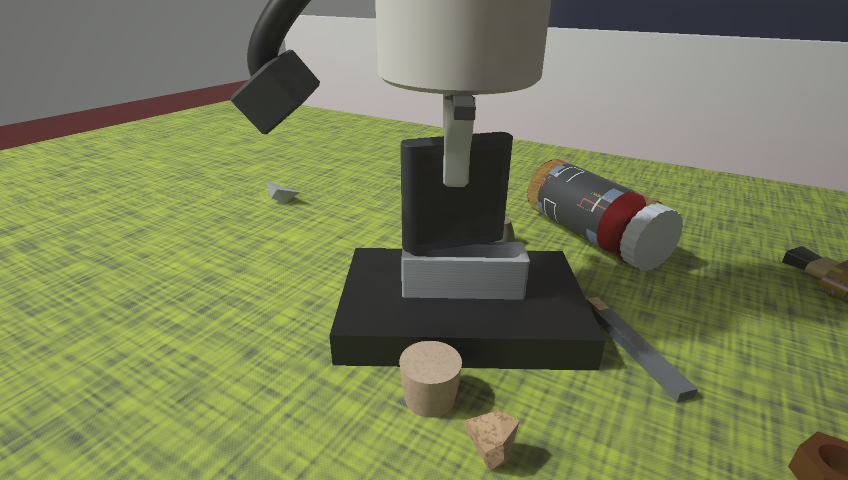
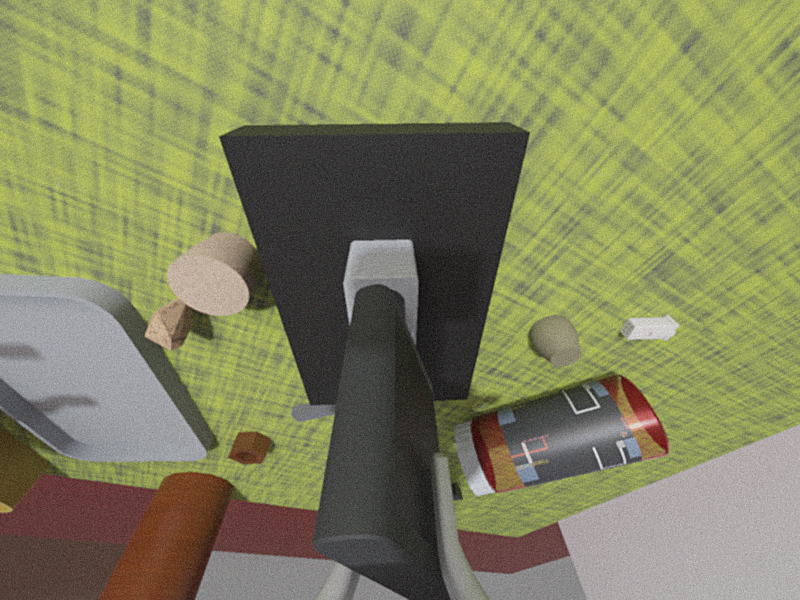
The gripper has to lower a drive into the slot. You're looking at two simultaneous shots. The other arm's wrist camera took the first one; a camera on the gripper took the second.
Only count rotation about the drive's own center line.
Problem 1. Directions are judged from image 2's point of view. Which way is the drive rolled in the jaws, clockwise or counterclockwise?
counterclockwise
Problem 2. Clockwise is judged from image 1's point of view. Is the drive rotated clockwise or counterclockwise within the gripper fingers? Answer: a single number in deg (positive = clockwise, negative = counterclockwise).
-17
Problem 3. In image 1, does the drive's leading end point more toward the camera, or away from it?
away
